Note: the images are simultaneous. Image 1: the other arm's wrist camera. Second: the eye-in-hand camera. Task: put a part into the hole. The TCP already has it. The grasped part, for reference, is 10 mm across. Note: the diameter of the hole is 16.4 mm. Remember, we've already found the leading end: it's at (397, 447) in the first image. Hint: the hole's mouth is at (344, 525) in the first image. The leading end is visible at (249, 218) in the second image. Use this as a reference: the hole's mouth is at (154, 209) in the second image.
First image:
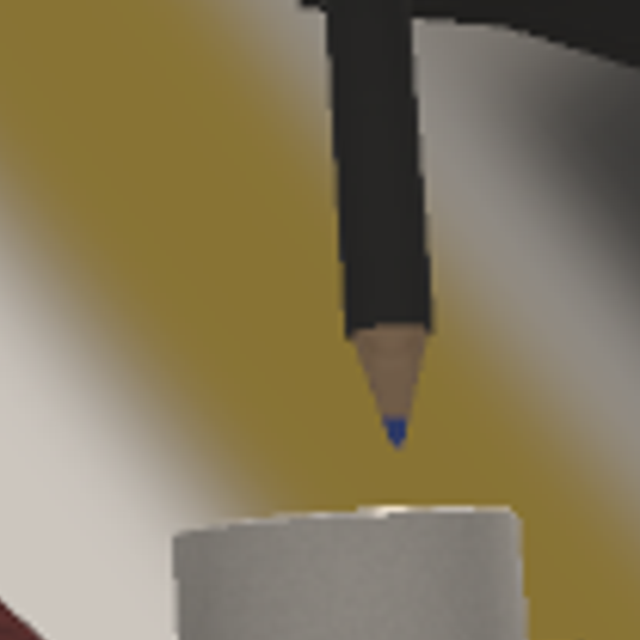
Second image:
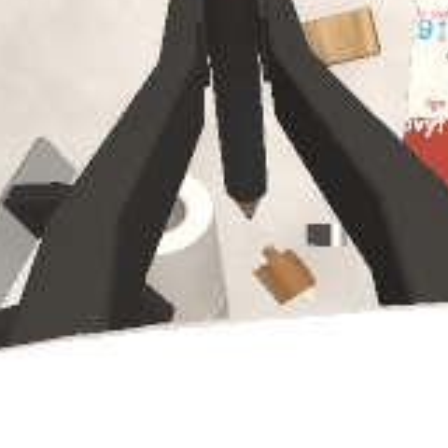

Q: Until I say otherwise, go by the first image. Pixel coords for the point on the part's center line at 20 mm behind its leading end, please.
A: (385, 270)

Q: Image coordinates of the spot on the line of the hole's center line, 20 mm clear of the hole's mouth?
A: (331, 310)

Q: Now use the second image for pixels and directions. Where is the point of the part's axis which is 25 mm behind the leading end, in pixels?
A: (243, 152)

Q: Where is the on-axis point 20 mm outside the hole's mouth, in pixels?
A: (144, 161)

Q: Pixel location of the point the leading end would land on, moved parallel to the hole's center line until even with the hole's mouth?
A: (251, 242)

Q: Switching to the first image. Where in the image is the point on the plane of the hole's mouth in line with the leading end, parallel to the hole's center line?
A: (404, 541)

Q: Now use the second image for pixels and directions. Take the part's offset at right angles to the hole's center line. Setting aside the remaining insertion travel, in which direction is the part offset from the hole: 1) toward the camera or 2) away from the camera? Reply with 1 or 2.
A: 1

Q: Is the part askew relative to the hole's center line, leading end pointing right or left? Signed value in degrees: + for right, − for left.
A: 0.0

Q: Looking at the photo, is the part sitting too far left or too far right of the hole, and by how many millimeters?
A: Too far right, 23.4 mm

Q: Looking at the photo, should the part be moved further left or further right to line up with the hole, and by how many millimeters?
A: Further left, 23.4 mm

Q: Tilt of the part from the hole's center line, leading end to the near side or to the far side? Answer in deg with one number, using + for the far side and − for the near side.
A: 0.0

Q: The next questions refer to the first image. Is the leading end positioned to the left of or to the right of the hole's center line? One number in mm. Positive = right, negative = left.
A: 5.7

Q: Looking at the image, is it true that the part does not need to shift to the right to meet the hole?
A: Yes
